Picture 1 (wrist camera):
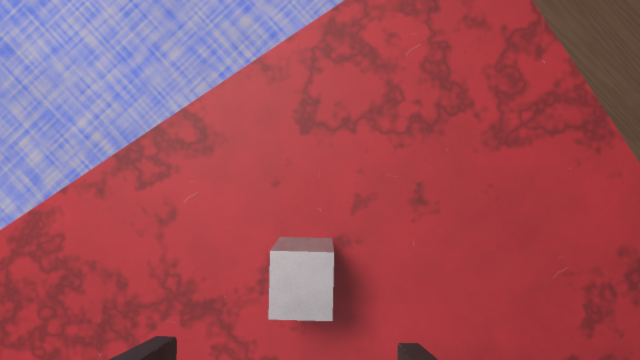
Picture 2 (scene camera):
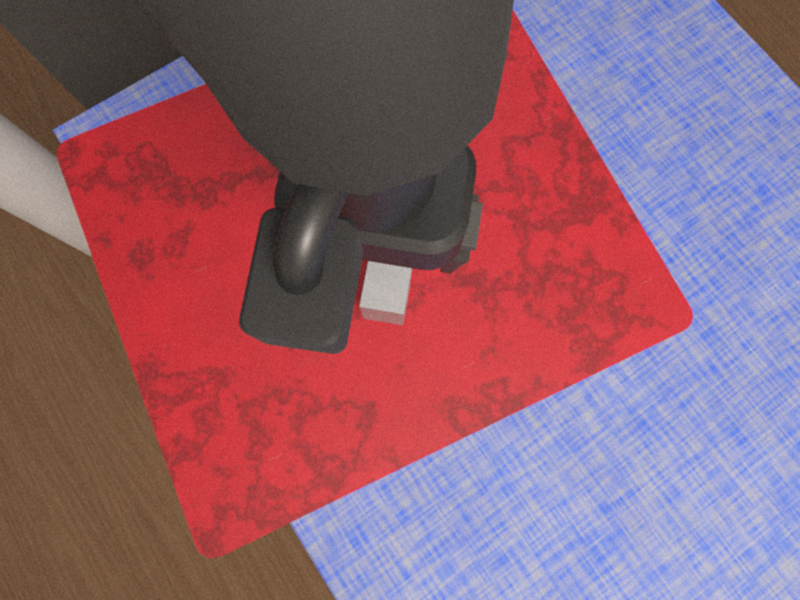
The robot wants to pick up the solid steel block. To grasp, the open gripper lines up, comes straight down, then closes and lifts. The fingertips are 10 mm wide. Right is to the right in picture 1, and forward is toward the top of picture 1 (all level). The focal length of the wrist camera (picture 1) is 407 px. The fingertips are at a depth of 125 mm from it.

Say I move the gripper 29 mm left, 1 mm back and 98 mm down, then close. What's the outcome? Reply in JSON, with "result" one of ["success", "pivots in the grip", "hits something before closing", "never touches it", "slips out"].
{"result": "hits something before closing"}
